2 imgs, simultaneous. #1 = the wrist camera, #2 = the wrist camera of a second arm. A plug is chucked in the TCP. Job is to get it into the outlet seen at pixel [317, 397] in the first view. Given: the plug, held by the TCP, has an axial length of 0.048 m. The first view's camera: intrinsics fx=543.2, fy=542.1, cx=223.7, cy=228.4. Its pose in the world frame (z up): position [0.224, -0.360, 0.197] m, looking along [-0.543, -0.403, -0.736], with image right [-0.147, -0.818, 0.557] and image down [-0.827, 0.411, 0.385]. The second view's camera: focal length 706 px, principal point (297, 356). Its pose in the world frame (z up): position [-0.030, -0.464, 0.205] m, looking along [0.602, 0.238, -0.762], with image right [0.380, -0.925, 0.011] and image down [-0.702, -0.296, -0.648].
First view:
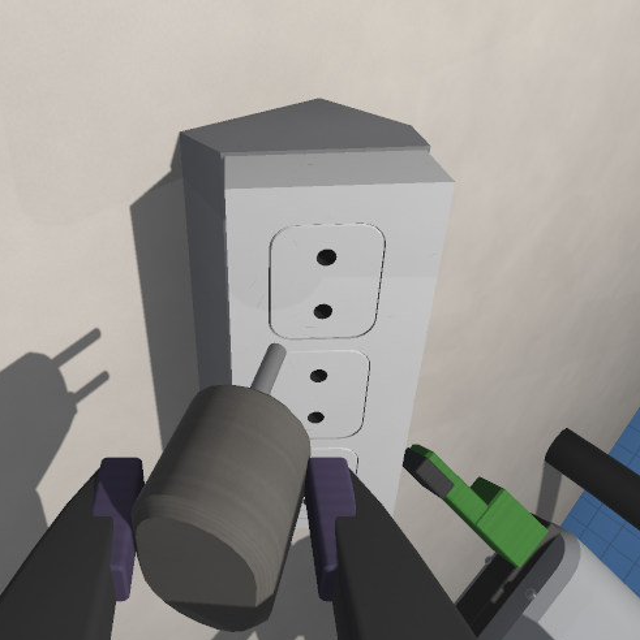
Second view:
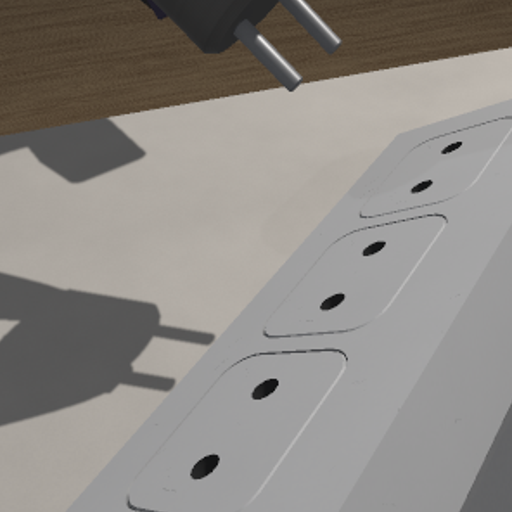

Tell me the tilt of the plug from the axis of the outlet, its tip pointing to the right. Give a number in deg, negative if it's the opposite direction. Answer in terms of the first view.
21

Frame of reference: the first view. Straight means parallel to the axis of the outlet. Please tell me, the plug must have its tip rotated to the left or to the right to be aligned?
To the left.

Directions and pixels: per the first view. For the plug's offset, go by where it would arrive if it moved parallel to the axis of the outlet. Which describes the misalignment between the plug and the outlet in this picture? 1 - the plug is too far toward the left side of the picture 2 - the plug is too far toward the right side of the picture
1

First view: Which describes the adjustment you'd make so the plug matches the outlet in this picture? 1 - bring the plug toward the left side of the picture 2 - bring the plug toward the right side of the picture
2

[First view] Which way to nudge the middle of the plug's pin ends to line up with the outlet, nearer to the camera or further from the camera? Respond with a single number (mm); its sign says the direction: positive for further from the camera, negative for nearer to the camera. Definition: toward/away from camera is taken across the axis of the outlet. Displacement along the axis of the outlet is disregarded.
43.6
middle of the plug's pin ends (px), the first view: (276, 378)
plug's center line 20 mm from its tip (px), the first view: (248, 445)
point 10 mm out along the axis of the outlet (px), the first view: (322, 421)
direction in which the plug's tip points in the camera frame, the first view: [0.36, -0.48, 0.80]
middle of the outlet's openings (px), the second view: (353, 274)
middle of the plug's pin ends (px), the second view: (317, 67)
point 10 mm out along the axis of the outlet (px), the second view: (332, 234)
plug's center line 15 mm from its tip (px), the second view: (272, 18)
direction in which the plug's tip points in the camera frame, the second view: [0.71, 0.67, 0.19]
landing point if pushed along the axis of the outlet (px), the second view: (376, 187)
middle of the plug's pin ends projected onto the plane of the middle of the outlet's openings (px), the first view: (266, 296)

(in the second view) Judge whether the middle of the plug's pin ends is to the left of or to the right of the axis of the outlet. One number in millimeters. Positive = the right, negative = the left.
13.6
